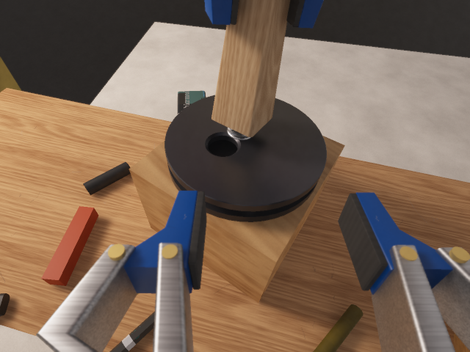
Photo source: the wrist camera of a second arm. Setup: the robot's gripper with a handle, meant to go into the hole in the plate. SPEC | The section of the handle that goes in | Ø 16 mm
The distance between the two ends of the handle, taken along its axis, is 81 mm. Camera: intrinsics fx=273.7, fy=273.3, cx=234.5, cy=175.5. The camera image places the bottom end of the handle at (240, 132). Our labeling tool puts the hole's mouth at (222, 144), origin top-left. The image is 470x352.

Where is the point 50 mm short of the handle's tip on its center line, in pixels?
(254, 44)

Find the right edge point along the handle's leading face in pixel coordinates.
(252, 133)

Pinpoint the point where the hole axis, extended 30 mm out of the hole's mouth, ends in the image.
(224, 98)

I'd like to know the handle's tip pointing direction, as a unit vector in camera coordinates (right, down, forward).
[-0.11, 0.69, 0.72]

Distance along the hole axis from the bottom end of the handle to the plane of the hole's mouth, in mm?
0.8 mm

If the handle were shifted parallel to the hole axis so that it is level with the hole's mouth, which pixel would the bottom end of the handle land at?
(240, 133)

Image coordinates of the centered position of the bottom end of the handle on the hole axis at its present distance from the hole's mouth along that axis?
(222, 142)

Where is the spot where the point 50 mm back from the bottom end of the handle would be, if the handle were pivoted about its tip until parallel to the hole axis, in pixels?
(248, 47)

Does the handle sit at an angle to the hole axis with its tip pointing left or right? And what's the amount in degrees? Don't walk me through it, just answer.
left, 3 deg

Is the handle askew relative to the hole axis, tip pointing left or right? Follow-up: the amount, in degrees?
left, 3 deg

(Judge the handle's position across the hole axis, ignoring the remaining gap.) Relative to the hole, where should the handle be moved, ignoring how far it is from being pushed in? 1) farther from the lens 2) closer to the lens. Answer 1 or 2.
2

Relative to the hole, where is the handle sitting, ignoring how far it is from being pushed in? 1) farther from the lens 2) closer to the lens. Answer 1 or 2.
1

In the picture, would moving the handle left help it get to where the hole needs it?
Yes

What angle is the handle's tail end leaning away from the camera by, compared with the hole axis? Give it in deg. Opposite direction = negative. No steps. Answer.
5

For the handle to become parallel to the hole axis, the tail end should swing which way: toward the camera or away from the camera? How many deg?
toward, 5 deg
